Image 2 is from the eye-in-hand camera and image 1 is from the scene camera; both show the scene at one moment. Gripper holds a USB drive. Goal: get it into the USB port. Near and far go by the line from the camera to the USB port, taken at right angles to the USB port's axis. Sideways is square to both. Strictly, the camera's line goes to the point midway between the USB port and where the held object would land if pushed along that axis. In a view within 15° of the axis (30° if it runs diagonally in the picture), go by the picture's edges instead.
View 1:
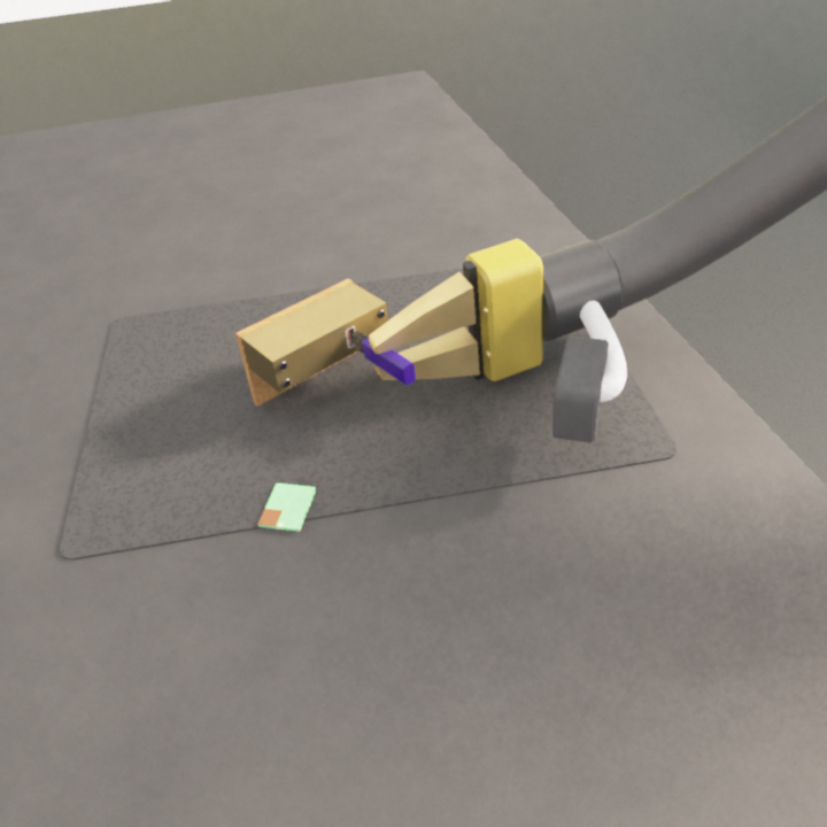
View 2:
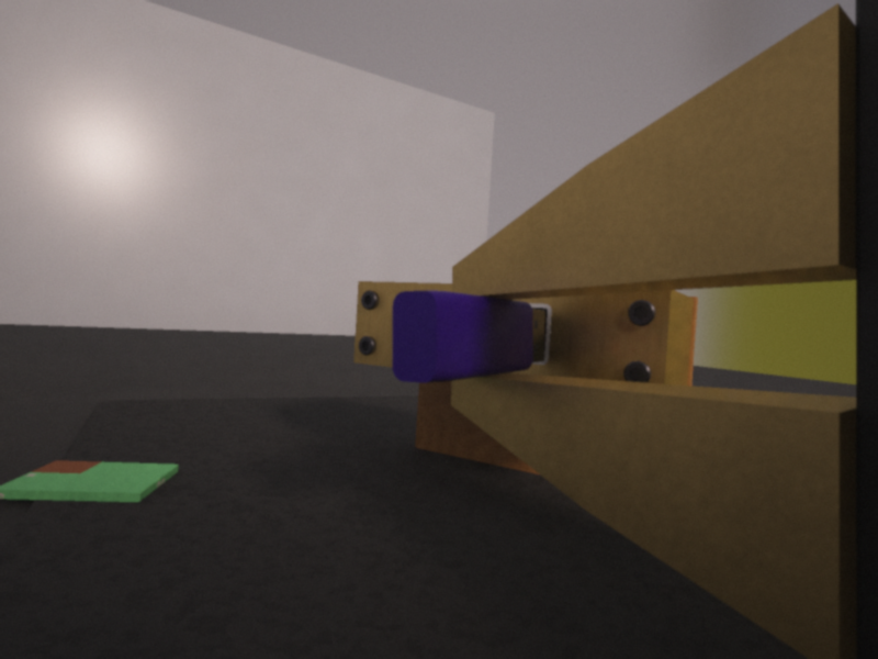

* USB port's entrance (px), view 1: (351, 337)
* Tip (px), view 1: (356, 339)
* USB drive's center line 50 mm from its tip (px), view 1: (408, 373)
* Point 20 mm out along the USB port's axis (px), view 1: (371, 350)
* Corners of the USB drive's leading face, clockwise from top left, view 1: (351, 333), (357, 329), (360, 344), (355, 348)
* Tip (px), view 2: (535, 335)
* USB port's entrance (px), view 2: (535, 333)
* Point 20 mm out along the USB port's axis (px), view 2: (500, 333)
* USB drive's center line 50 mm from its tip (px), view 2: (418, 336)
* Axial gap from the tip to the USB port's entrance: 3.2 mm
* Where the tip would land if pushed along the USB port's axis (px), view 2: (540, 335)
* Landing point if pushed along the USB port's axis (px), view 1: (353, 337)
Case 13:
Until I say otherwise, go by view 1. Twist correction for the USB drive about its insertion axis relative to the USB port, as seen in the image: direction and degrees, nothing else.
clockwise 4°
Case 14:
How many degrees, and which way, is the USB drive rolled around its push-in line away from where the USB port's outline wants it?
4° counterclockwise.
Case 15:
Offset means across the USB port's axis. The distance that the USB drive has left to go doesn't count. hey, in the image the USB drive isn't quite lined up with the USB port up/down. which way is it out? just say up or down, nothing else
up
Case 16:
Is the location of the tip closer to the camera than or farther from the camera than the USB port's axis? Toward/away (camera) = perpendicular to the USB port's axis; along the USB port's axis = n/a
Farther
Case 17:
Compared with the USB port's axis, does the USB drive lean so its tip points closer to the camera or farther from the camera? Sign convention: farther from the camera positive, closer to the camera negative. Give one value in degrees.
0
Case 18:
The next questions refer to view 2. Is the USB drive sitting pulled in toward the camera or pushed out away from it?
Pulled in toward the camera, 1.3 mm.
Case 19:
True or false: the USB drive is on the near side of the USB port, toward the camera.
True
